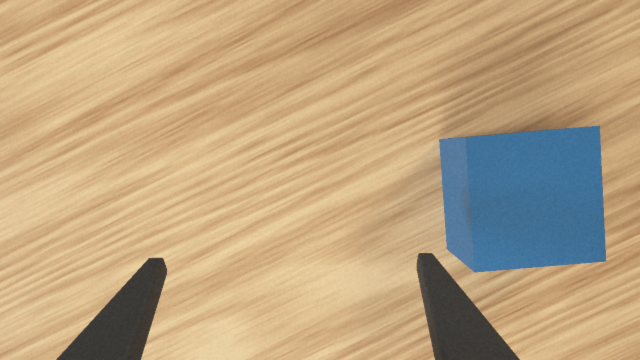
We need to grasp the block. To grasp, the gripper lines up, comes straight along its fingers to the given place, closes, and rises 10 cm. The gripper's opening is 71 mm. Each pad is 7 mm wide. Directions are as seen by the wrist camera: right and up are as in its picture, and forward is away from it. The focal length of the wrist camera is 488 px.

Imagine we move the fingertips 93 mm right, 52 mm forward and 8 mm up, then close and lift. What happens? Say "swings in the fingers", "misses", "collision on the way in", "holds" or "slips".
holds

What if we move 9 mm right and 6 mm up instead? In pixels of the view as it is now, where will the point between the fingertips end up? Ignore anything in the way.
(321, 240)

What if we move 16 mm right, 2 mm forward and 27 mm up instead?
(347, 167)

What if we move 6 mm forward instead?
(292, 258)

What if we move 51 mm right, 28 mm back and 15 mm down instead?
(508, 350)

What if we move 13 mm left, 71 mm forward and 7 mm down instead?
(269, 249)

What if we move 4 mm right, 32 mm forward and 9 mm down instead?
(308, 273)

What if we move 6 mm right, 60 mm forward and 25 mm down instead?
(315, 299)

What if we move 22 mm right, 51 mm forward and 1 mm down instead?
(356, 243)
